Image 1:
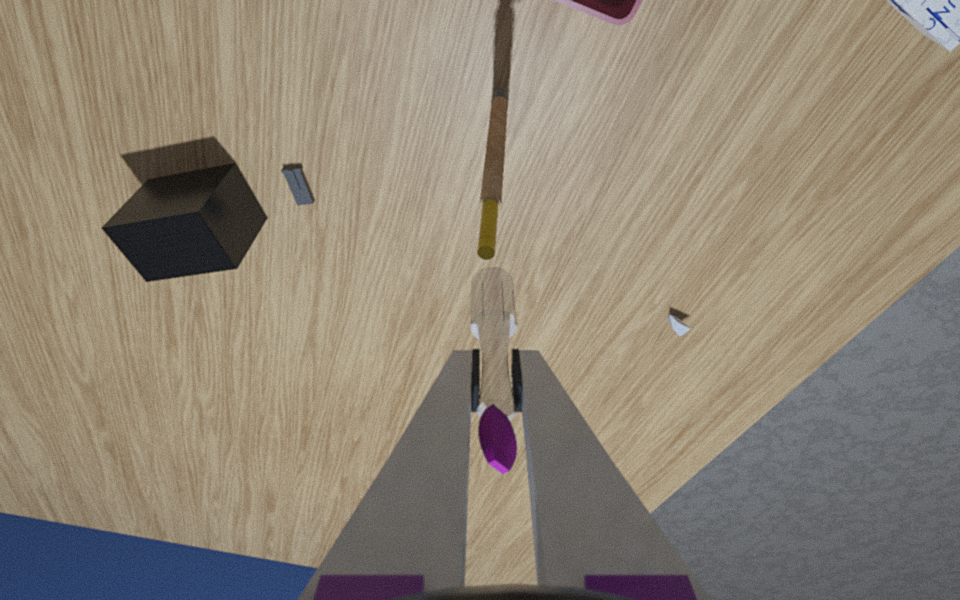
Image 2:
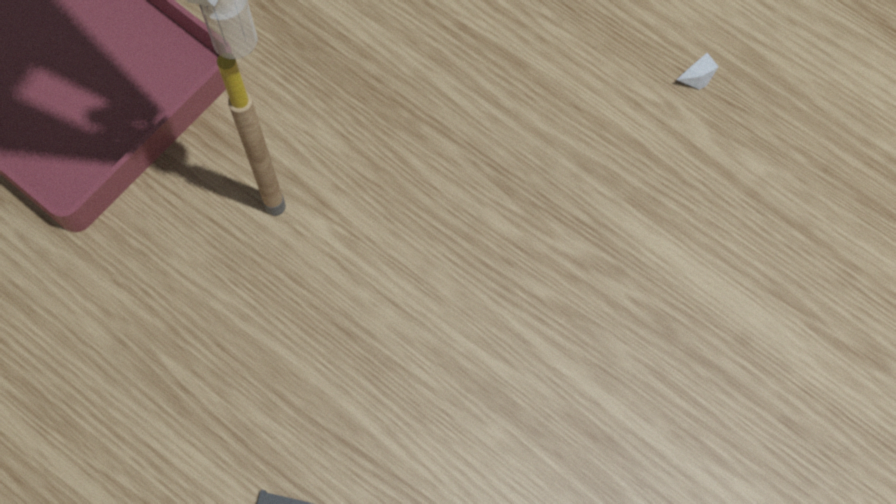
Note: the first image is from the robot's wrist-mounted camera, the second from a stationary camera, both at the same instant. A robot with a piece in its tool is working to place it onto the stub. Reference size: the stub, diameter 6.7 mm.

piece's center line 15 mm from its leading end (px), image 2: (227, 14)
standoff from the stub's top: 12.2 mm
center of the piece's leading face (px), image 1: (492, 283)
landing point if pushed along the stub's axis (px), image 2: (240, 58)
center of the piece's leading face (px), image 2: (235, 40)
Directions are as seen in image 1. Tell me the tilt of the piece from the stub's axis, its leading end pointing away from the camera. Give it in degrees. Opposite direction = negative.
+3.5
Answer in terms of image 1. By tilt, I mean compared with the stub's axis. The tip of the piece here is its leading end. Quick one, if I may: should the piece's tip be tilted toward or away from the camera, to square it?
Toward
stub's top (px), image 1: (486, 252)
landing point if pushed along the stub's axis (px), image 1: (493, 262)
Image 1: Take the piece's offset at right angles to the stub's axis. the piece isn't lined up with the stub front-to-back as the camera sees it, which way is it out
back, away from the camera
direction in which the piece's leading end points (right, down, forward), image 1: [-0.01, -0.64, 0.77]
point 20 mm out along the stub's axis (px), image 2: (216, 32)
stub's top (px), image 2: (226, 61)
